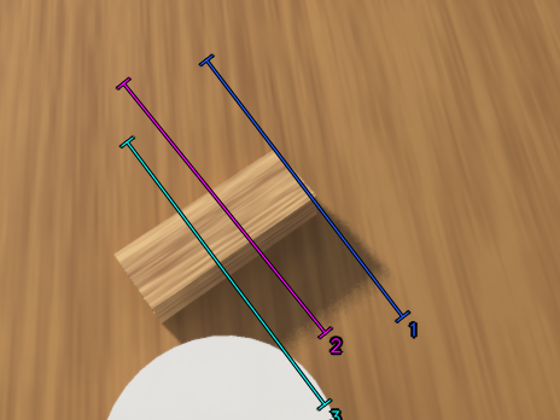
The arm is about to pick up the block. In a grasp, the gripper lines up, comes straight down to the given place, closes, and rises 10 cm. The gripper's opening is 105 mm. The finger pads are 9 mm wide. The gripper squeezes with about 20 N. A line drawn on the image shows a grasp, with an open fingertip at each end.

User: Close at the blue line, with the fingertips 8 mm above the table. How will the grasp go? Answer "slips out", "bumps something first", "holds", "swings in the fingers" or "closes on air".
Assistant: holds
